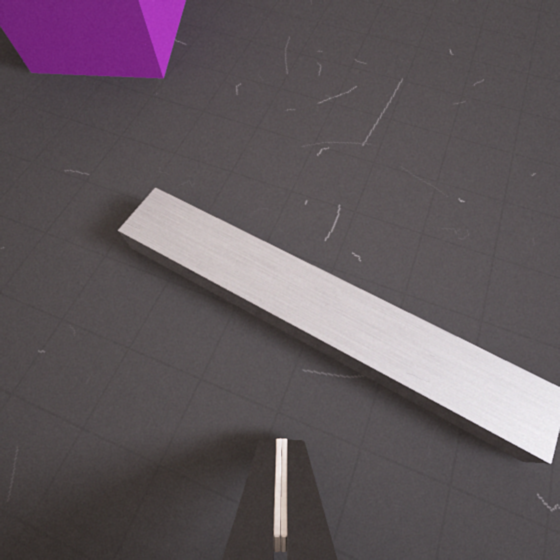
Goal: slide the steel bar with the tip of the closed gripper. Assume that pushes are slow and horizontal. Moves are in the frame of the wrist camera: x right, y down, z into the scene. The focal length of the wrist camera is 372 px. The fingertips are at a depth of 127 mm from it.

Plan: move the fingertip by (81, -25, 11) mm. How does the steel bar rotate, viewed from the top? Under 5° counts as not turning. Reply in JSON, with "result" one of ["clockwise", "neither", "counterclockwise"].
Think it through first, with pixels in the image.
The push goes from (281, 445) to (500, 366).
In the image, it goes mostly right.
The center of mass is at (319, 310).
The push's line passes below the center of mass.
Pushing right, below the center of mass, turns it counterclockwise.
Answer: {"result": "counterclockwise"}

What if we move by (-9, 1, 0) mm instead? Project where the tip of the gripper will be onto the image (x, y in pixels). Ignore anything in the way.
(253, 449)

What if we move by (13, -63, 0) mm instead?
(319, 262)

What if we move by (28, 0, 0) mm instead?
(363, 445)

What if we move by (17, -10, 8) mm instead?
(327, 406)
